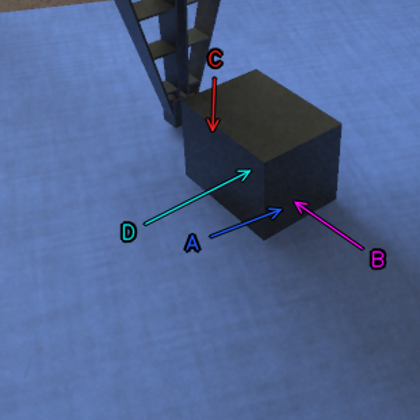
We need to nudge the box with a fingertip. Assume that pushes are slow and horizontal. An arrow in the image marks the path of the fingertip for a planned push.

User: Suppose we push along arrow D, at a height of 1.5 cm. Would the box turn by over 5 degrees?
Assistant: No
